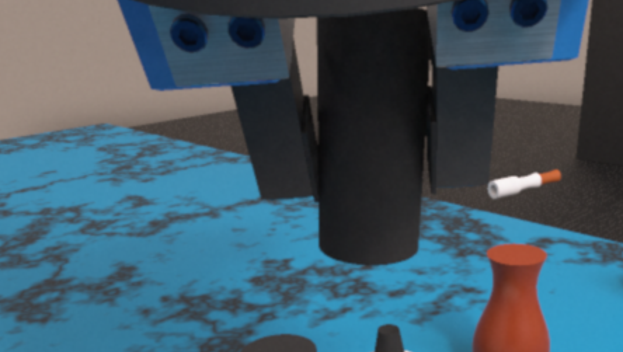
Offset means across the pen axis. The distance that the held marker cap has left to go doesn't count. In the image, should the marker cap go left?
No
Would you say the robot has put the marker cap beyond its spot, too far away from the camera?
Yes
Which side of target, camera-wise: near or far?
Far.
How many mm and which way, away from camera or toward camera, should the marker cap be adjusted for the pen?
3.7 mm toward the camera.
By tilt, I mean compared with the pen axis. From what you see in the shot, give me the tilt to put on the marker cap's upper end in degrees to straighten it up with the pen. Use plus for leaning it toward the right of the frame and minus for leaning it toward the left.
-4°
